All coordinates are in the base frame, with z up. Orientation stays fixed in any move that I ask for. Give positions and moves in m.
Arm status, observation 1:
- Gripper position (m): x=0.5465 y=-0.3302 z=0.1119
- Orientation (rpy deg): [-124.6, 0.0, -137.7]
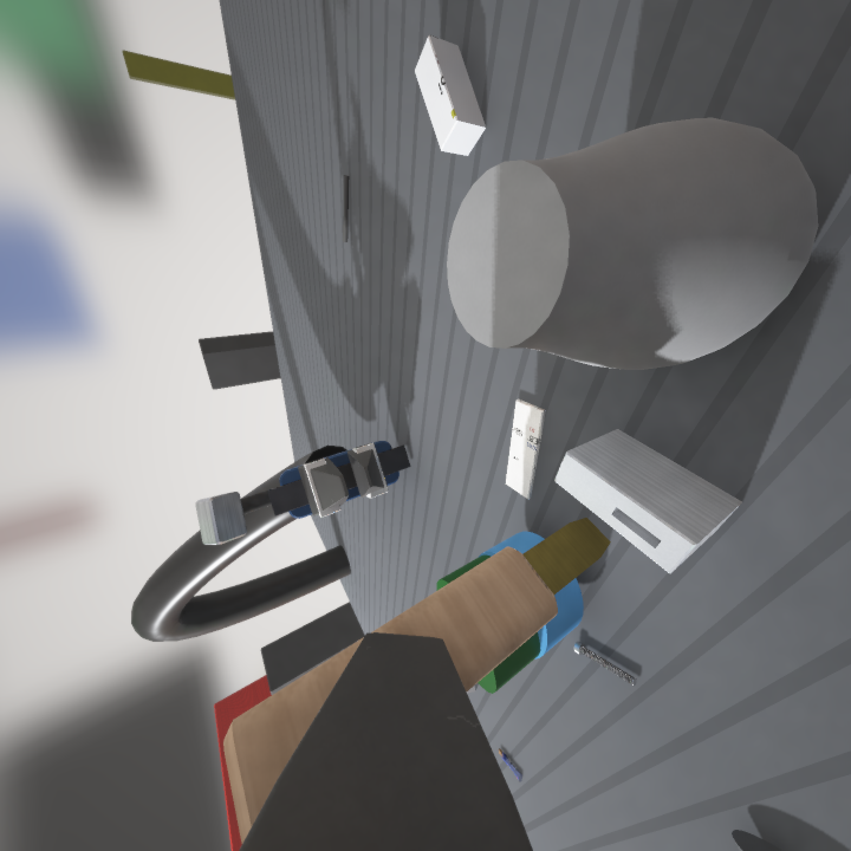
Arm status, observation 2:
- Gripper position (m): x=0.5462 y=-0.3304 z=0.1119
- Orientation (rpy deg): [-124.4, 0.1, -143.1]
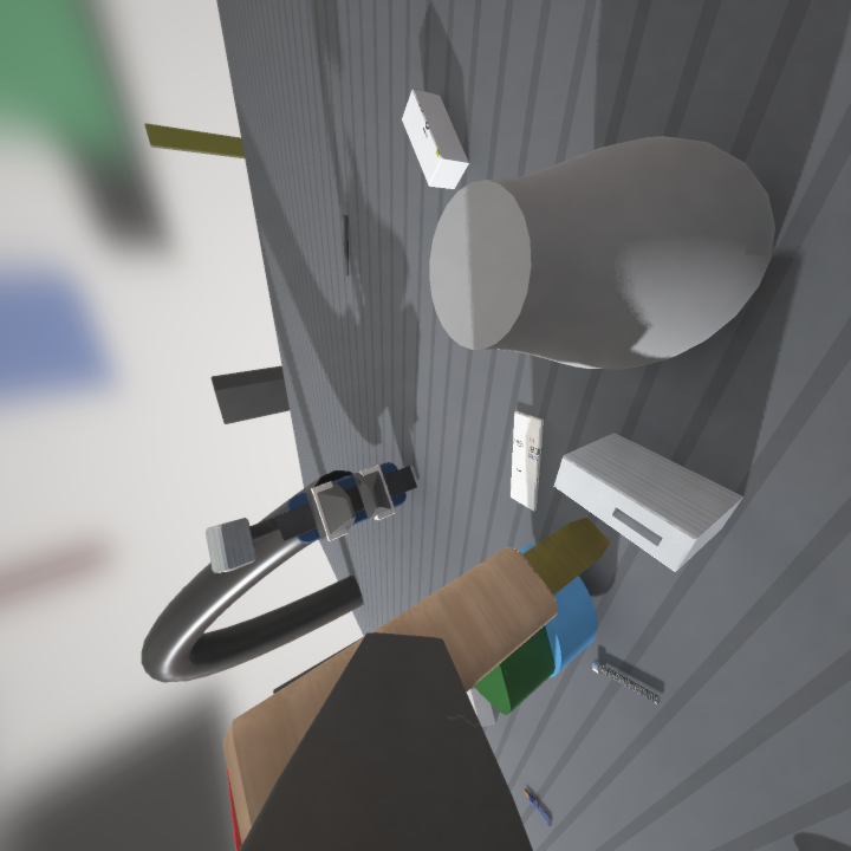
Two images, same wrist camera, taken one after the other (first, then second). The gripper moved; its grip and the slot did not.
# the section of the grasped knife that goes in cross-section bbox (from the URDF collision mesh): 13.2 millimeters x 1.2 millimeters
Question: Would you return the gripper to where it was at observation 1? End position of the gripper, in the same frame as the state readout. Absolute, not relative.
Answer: x=0.5465 y=-0.3302 z=0.1119
